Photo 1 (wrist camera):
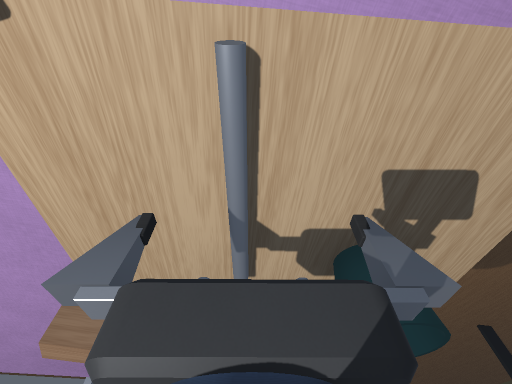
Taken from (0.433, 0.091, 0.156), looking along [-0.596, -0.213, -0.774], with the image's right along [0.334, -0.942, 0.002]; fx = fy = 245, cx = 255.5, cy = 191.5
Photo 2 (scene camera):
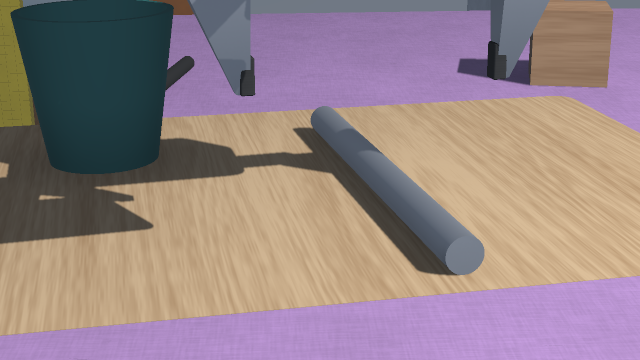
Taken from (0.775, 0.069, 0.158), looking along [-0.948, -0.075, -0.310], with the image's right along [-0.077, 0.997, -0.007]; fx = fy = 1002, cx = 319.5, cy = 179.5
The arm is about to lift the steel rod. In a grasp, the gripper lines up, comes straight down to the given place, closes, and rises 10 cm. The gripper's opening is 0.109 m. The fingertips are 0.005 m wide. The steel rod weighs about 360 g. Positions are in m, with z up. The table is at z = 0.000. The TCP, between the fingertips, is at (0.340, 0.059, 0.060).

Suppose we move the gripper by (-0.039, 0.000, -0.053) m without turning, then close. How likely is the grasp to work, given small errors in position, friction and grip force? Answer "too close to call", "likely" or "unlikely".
likely

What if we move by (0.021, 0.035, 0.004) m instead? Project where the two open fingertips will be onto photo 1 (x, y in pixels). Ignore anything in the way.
(78, 175) and (314, 177)

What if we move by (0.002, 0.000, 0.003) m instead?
(154, 218) and (354, 220)

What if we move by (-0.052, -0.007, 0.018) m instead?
(150, 295) and (322, 295)

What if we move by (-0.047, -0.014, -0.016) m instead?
(176, 249) and (324, 250)
